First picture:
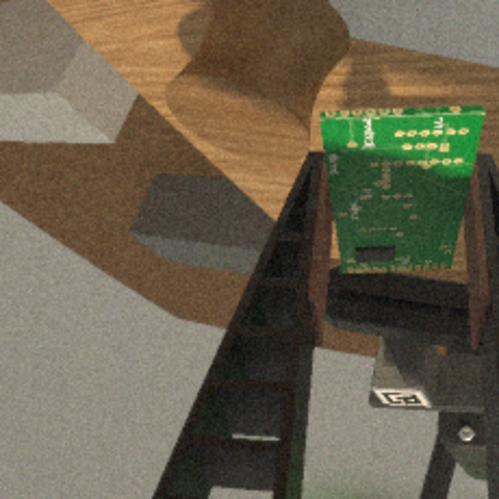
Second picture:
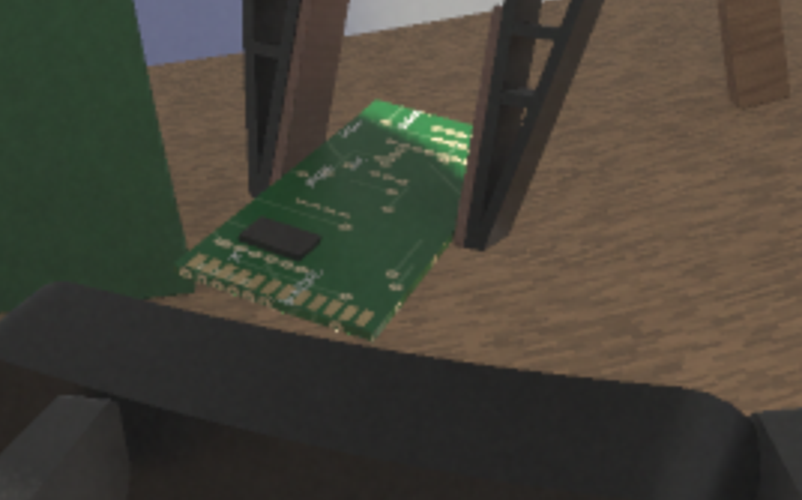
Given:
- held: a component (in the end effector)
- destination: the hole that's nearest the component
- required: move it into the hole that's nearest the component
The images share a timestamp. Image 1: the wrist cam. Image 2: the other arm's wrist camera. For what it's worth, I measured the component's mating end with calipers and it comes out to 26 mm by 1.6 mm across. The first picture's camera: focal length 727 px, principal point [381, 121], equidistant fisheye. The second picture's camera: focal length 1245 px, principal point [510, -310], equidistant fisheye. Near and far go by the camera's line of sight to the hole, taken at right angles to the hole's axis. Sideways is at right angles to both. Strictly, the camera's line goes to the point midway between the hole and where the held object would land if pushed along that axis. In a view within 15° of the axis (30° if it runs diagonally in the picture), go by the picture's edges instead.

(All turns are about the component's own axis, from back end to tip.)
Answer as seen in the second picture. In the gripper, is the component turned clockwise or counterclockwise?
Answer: Clockwise
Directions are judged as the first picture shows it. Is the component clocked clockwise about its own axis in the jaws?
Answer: No
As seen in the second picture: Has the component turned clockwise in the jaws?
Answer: Yes
